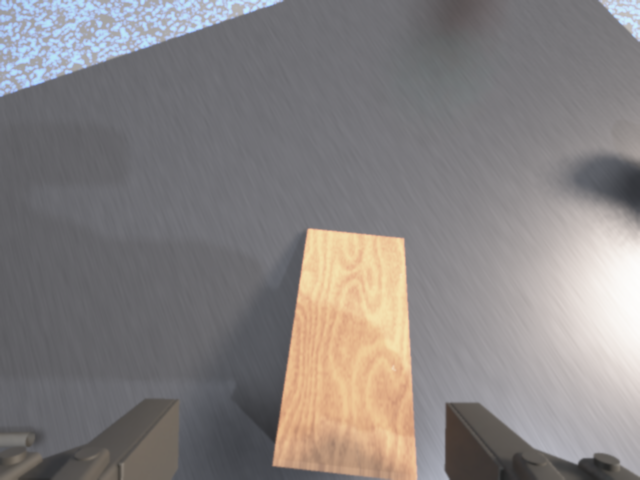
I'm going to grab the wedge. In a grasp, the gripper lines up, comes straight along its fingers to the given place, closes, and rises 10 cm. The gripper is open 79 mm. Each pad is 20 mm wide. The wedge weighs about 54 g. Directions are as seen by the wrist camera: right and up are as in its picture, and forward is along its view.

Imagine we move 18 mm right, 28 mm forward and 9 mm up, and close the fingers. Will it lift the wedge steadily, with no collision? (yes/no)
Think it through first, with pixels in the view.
Open fingertips: (255, 372) and (470, 375)
Their height above the table: 28 mm
Way in: clear.
The fingers overlap it by 7 mm from their tips.
Width at the pads: 46 mm
Once gripped, the pads press on it head-on.
Weight: about 54 g
Center of mass: (347, 366)
The pads can hold that.
Answer: yes

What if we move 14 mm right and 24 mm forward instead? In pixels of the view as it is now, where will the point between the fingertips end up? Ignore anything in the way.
(352, 403)

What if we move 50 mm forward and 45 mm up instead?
(314, 270)
